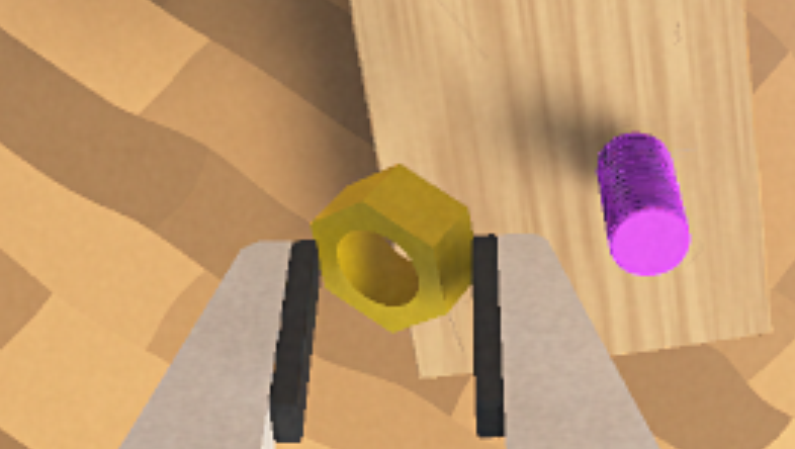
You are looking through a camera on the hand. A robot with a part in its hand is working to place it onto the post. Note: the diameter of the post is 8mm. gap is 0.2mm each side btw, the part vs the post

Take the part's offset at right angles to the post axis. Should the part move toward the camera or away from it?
away

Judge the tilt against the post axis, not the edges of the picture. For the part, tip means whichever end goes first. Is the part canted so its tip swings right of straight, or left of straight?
Right

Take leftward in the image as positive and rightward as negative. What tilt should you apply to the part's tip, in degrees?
29°

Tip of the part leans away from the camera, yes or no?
No

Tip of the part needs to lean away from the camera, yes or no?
Yes

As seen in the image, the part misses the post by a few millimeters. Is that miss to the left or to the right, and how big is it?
To the left, 21.7 mm

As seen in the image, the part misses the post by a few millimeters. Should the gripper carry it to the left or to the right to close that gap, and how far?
To the right, 21.7 mm

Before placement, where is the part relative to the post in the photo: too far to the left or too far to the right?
It's too far to the left.
